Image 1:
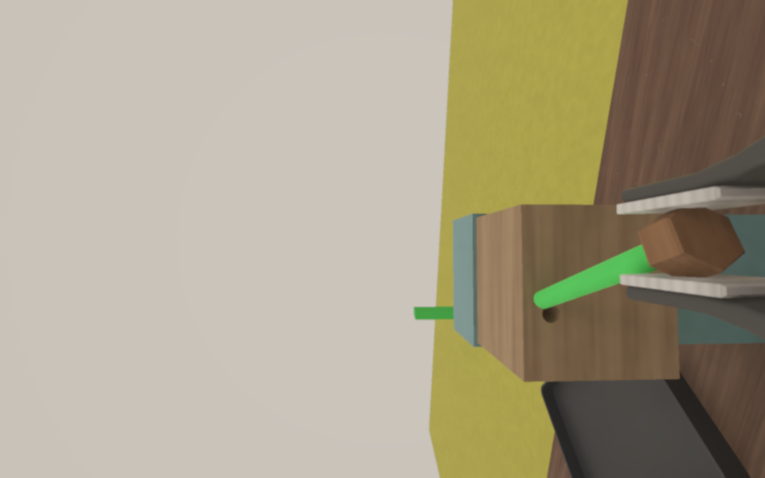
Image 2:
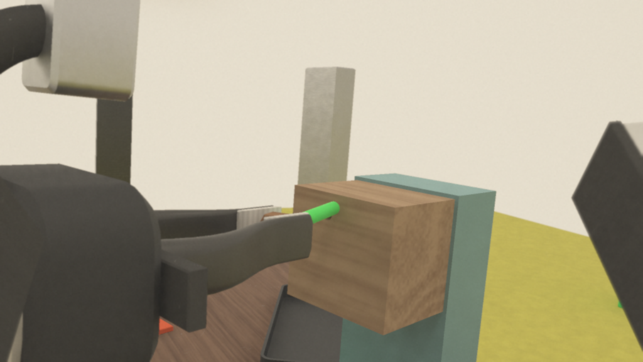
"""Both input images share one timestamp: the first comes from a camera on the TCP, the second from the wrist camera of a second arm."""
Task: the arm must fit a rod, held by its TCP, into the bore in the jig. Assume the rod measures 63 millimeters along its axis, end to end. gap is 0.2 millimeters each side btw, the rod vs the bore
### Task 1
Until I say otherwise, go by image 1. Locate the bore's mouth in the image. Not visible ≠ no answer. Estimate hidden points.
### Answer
[551, 313]

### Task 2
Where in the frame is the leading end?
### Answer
[541, 300]

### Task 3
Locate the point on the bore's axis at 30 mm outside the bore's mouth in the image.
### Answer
[610, 334]

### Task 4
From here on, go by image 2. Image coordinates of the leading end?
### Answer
[333, 207]

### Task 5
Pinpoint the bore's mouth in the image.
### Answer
[327, 213]

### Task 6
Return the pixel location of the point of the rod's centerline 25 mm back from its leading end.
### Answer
[312, 216]

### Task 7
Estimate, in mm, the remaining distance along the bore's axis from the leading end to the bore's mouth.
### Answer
1 mm

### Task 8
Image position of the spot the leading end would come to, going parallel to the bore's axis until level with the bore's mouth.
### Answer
[335, 207]

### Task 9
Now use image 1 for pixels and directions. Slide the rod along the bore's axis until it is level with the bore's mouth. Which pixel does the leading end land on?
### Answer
[540, 299]

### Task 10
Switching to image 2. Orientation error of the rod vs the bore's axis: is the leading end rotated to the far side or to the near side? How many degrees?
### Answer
far side, 19°

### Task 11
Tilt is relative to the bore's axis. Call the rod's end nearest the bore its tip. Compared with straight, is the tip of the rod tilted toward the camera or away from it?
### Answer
The tip is tilted 19° away from the camera.

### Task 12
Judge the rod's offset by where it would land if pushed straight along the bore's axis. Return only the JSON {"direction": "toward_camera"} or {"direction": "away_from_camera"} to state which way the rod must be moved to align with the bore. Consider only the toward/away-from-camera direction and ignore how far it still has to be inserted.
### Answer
{"direction": "away_from_camera"}

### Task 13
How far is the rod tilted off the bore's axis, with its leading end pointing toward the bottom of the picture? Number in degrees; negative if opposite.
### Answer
-6

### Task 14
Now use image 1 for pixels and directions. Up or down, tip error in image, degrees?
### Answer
Down 19°
